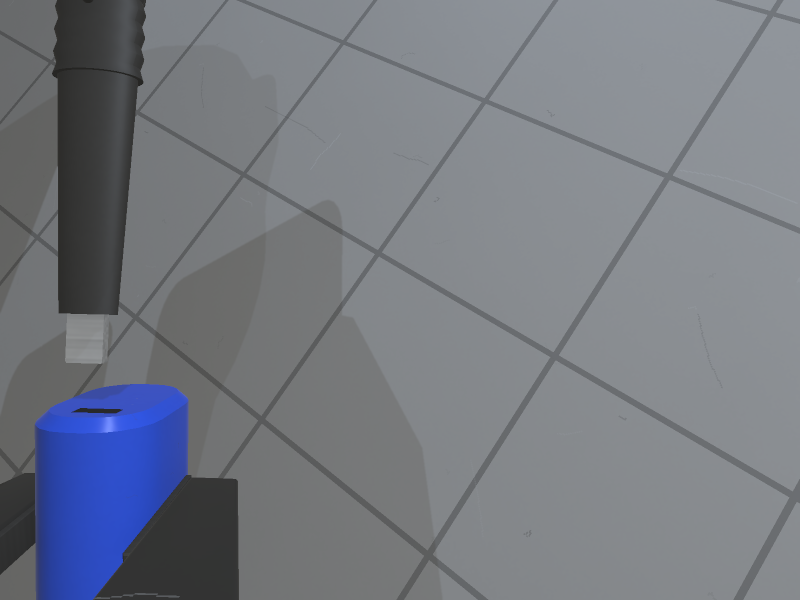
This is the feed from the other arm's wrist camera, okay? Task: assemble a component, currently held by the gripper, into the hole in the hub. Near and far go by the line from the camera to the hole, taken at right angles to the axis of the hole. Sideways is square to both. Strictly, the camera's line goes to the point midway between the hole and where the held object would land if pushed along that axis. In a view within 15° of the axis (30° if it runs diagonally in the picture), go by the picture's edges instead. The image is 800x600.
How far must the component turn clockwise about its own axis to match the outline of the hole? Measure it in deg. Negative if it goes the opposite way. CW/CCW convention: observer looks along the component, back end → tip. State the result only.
0
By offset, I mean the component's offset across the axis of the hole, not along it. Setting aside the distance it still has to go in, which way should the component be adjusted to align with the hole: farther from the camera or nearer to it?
Nearer
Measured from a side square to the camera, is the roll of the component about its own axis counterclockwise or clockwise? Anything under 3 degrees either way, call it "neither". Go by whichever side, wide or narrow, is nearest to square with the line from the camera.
Clockwise
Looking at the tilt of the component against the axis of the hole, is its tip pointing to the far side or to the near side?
Near side
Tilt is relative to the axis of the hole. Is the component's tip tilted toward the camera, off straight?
Yes.
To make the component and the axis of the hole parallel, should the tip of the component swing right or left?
Right
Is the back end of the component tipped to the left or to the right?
right
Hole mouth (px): [97, 410]
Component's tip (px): [86, 362]
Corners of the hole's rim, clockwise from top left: [71, 412], [80, 408], [123, 409], [116, 413]
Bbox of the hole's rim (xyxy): [71, 408, 123, 413]
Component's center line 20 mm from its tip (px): [92, 220]
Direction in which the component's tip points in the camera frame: [-0.03, 1.00, -0.02]
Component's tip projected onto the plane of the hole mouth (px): [86, 400]
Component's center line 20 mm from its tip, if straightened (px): [86, 219]
